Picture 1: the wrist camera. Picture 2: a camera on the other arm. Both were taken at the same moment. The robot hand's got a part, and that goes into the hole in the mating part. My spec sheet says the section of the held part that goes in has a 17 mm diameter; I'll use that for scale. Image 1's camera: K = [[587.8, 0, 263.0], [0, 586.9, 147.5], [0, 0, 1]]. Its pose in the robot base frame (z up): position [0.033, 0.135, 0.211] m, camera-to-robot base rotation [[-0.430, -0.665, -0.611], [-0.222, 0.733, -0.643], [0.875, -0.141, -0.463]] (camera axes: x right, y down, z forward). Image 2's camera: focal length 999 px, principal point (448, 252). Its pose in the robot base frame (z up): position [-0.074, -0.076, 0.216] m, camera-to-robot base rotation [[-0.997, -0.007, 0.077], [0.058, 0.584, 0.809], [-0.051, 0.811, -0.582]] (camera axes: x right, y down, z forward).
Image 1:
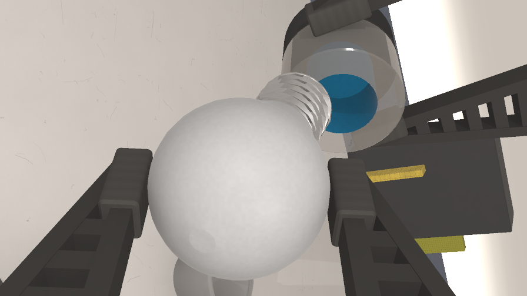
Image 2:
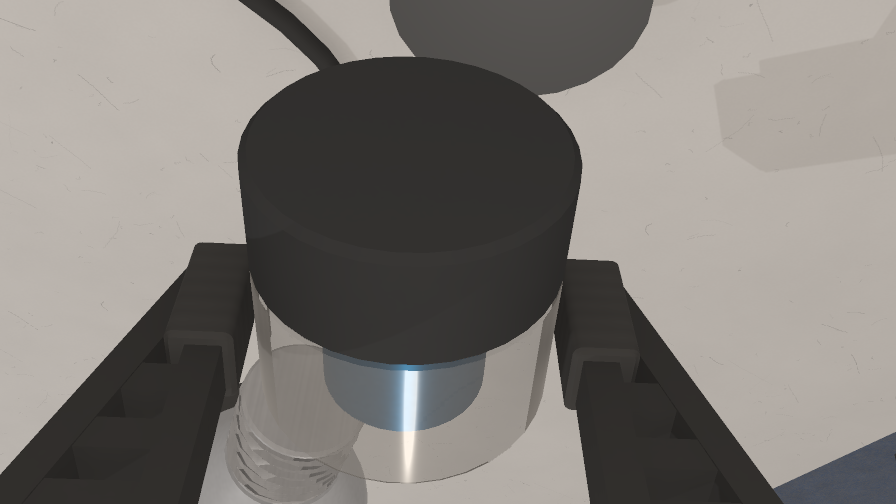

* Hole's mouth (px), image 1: (341, 104)
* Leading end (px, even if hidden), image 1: (297, 104)
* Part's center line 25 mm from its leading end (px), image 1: (261, 156)
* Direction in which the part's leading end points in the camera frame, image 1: [0.33, -0.46, 0.82]
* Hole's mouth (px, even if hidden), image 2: (404, 367)
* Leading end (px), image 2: (305, 397)
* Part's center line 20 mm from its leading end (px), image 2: (281, 460)
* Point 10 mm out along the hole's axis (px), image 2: (402, 421)
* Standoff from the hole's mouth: 15 mm
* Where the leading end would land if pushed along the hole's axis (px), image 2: (299, 319)
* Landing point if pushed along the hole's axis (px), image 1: (299, 72)

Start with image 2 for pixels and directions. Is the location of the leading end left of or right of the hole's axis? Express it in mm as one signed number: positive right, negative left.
-12

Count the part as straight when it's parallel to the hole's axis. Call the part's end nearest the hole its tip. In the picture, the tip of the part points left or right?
right

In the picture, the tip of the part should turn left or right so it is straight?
left

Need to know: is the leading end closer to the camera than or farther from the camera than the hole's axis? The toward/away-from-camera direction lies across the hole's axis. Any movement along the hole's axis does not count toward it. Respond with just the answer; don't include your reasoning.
Farther

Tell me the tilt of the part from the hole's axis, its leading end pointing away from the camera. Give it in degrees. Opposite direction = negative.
-12

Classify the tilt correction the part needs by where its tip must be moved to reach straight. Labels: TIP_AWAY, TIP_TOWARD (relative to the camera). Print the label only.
TIP_AWAY

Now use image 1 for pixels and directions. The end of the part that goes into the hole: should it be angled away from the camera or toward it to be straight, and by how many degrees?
Toward the camera, 10°

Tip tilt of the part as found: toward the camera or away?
As found, the tip is tilted 10° away from the camera.
